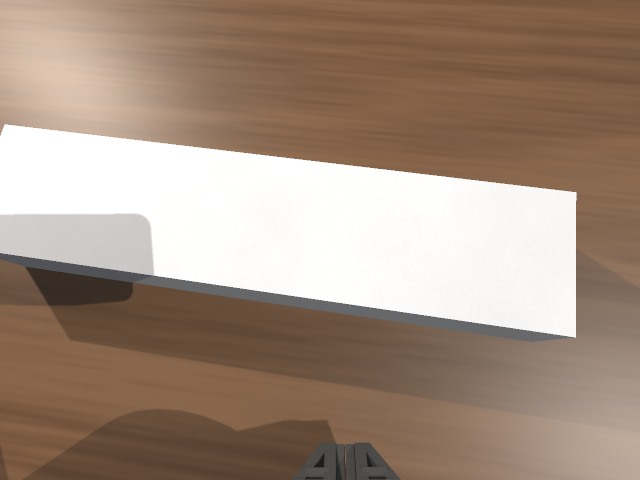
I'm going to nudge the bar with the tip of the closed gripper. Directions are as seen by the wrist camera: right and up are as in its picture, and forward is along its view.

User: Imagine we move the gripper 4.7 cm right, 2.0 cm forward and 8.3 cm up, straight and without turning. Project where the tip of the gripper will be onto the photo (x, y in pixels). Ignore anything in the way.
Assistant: (498, 158)

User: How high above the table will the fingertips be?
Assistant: 1.2 cm

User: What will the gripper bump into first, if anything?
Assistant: The bar
